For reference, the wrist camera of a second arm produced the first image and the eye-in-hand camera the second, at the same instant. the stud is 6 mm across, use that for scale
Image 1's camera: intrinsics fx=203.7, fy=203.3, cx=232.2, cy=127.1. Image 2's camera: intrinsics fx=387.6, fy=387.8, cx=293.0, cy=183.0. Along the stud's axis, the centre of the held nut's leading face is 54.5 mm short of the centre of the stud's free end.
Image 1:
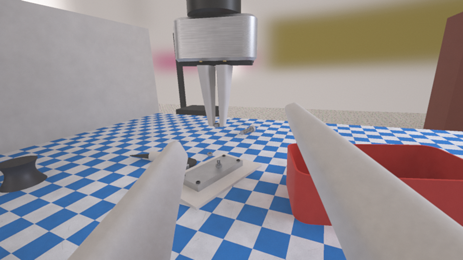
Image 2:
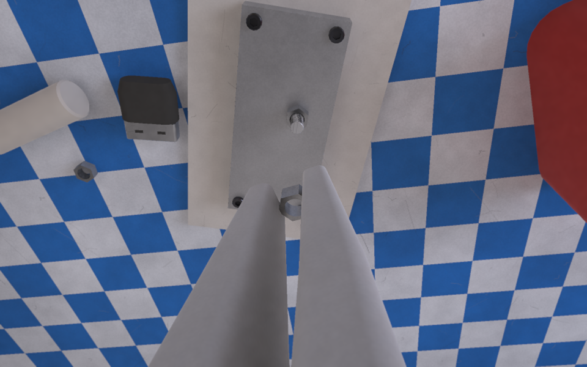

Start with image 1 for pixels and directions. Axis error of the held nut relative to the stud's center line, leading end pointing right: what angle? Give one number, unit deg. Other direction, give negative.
3

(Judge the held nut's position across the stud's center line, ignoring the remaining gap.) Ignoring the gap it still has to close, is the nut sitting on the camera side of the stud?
No

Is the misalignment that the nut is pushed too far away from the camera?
Yes

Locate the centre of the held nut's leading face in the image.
[217, 126]

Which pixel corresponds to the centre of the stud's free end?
[218, 159]

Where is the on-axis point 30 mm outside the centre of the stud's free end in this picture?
[217, 141]

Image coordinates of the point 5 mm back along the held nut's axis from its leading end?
[216, 123]

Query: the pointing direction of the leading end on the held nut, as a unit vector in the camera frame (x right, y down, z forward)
[0.09, 0.95, 0.29]

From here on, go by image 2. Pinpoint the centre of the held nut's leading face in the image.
[296, 197]

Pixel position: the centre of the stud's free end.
[296, 128]

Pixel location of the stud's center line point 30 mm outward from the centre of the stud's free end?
[296, 162]

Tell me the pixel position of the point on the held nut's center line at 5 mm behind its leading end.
[295, 207]

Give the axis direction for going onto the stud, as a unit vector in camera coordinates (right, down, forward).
[0.02, -0.55, 0.84]

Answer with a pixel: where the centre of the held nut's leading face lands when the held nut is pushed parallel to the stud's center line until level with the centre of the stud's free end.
[297, 125]

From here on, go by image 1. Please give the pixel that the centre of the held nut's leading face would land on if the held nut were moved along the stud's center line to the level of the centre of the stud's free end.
[219, 158]
